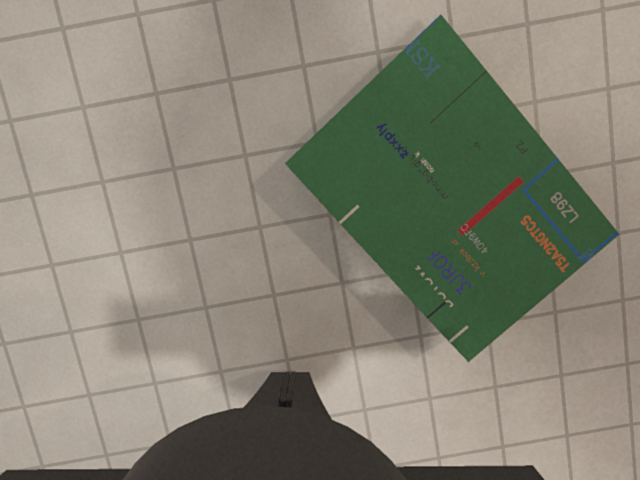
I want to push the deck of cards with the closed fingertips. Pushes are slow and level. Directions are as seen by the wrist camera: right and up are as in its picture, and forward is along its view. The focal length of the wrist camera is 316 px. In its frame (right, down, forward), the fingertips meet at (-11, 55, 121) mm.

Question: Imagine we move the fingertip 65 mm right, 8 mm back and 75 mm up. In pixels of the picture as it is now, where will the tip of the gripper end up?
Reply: (471, 184)

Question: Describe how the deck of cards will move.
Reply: It slides, and turns counterclockwise by about 30° (seen from above).

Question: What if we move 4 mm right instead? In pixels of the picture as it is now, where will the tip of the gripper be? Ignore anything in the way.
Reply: (300, 384)

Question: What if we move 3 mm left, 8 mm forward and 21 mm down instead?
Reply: (284, 425)
